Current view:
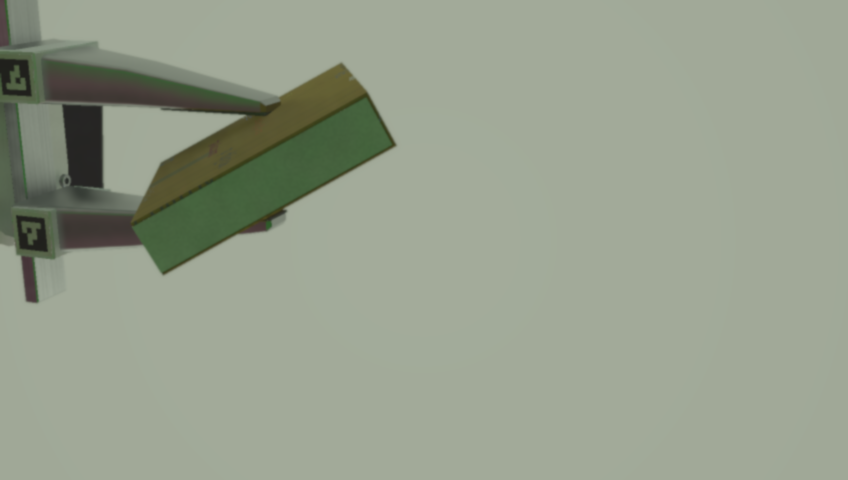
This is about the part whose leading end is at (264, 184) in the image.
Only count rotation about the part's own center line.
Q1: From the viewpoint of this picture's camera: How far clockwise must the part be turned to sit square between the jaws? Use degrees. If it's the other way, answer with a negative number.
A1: 27
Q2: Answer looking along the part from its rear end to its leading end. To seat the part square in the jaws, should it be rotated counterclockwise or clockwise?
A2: Counterclockwise
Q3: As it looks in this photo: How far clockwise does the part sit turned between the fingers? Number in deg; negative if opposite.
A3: -27
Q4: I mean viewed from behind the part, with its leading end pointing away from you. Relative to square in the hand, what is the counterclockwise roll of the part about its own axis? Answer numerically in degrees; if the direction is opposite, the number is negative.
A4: -27
